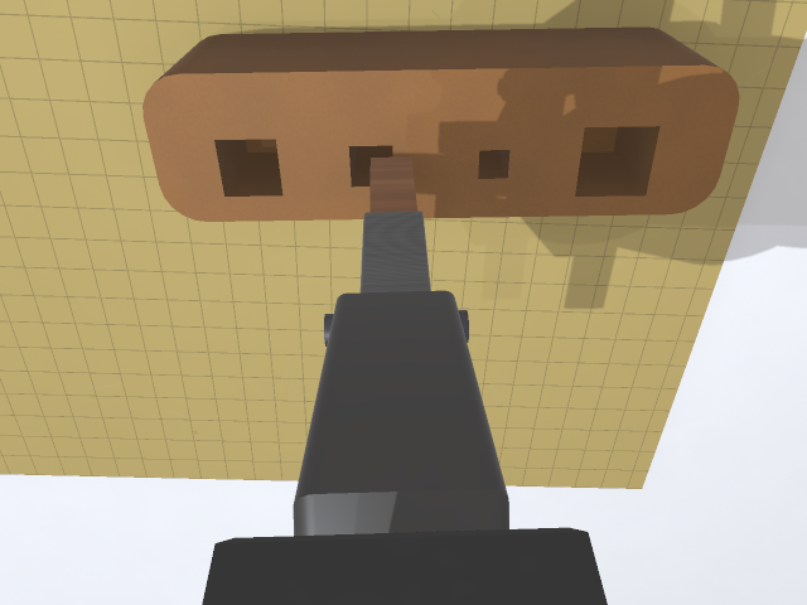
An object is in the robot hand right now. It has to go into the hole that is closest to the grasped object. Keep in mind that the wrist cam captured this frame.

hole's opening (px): (371, 166)
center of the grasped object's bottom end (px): (391, 176)
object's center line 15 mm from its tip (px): (392, 201)
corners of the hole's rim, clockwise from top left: (348, 146), (392, 145), (393, 186), (351, 186)
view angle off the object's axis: 25.7°
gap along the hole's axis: 3 mm
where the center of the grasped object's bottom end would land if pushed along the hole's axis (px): (391, 172)

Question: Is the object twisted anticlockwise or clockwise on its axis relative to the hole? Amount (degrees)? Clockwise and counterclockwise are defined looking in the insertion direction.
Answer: 0.0°

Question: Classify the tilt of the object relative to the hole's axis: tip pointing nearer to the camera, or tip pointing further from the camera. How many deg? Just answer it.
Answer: nearer, 2.7°

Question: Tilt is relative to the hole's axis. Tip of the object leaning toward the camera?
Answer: Yes

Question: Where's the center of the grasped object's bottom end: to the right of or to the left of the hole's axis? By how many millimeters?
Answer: right, 6 mm

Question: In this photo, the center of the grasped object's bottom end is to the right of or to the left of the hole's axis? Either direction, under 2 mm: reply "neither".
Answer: right

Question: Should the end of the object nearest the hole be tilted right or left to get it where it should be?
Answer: right

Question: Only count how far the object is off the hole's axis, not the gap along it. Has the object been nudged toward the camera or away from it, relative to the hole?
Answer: Away from it
